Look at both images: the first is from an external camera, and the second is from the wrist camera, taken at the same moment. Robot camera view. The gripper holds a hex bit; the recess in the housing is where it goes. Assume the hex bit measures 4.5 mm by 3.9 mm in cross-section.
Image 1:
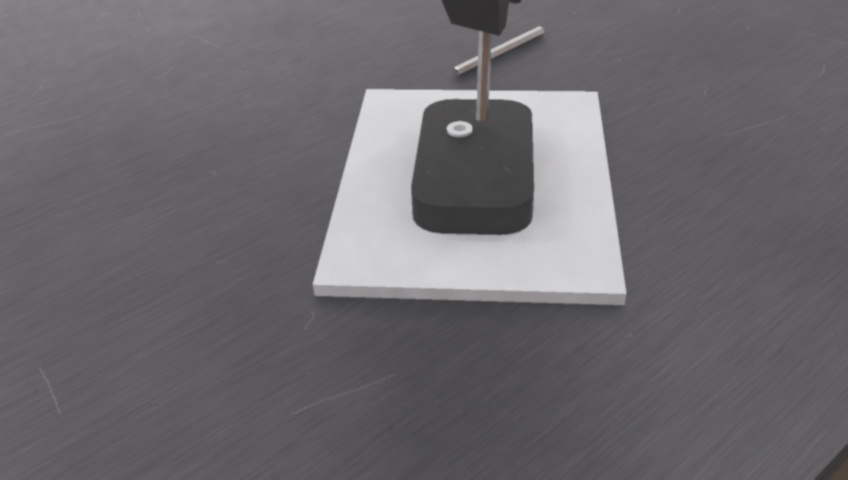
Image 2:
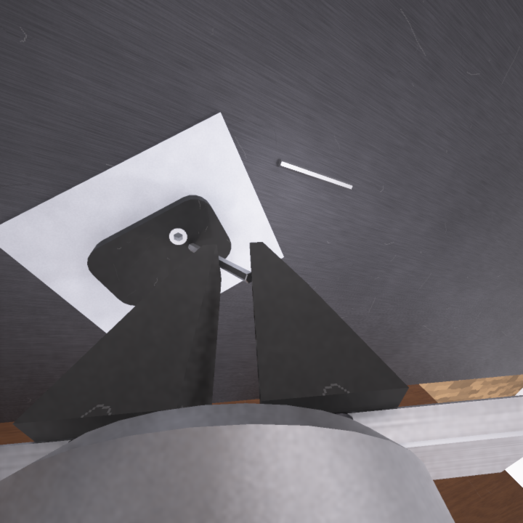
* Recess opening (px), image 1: (459, 127)
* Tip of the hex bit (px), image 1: (482, 120)
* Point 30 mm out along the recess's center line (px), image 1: (458, 51)
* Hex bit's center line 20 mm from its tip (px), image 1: (484, 64)
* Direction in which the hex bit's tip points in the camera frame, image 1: [-0.02, 0.95, 0.31]
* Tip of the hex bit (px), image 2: (191, 246)
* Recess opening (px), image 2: (178, 237)
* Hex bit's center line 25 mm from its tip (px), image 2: (212, 257)
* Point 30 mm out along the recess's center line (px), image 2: (180, 261)
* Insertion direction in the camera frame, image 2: [-0.32, -0.44, 0.84]
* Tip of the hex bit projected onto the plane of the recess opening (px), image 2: (191, 245)
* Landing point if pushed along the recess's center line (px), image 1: (482, 123)

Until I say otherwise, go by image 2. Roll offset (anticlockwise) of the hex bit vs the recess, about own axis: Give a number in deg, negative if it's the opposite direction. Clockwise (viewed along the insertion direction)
-22

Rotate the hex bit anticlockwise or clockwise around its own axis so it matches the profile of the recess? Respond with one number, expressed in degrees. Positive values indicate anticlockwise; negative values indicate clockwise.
22

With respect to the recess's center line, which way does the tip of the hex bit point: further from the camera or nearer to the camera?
Further

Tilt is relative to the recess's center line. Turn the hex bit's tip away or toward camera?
toward

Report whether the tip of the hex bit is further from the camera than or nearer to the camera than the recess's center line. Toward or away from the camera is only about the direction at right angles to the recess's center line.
Further

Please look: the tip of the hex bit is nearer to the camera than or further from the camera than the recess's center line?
Further

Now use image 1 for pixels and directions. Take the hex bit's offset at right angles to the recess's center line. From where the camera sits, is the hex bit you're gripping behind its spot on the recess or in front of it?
Behind

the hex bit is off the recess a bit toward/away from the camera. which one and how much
away, 3 mm
